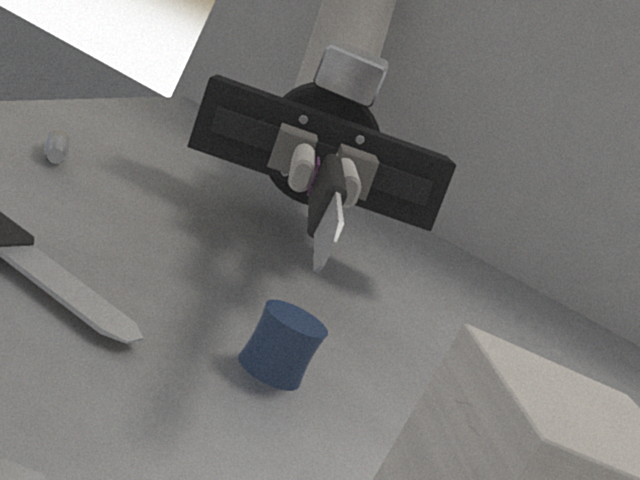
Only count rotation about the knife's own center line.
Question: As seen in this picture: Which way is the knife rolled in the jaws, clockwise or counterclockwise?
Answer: clockwise
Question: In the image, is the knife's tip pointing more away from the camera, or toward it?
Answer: toward
